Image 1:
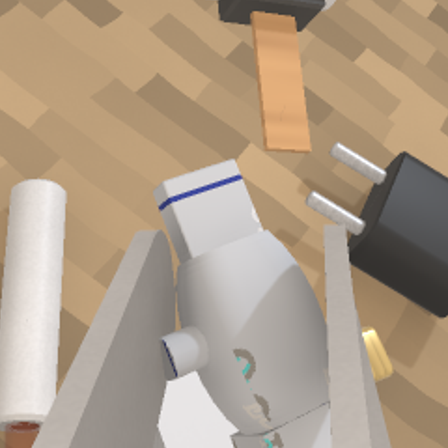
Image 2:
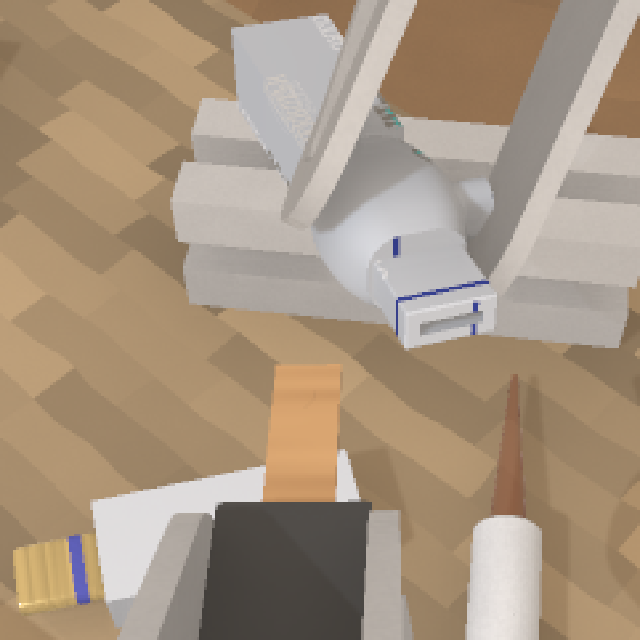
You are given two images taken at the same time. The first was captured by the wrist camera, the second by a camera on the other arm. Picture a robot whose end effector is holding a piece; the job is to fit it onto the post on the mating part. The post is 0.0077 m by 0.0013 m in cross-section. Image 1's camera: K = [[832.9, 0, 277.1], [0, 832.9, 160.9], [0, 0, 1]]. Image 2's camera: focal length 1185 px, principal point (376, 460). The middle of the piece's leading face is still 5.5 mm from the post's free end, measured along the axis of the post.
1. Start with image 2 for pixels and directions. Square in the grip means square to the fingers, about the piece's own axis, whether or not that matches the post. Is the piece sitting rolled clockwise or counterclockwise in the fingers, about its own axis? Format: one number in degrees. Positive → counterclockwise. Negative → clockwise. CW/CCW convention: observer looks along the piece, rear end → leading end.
-29

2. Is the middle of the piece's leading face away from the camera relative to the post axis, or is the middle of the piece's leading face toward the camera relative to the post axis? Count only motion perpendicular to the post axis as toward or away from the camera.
toward

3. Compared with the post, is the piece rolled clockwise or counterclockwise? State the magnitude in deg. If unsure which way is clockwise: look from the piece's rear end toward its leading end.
counterclockwise, 2°

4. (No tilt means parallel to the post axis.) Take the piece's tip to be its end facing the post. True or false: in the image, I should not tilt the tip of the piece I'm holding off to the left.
False

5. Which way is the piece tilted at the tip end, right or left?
Right

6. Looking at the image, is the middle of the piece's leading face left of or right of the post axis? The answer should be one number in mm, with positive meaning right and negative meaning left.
17.1

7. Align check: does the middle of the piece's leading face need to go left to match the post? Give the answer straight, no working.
yes

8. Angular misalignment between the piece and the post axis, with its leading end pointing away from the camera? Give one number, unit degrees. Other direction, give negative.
-4

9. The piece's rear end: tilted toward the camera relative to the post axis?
no
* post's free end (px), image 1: (287, 150)
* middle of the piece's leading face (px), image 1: (193, 174)
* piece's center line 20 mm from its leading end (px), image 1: (244, 302)
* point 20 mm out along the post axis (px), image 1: (301, 274)
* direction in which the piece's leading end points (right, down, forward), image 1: [-0.38, -0.92, 0.12]
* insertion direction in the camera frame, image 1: [-0.10, -0.94, 0.33]
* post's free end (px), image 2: (308, 368)
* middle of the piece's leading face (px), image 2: (451, 322)
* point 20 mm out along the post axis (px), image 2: (315, 264)
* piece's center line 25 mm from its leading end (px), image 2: (383, 217)
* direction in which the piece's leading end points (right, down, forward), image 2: [0.33, 0.65, -0.69]
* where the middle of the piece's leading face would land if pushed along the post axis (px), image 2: (453, 353)
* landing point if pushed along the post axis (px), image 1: (190, 139)

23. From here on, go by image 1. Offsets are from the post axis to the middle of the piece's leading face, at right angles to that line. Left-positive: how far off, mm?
14.7 mm
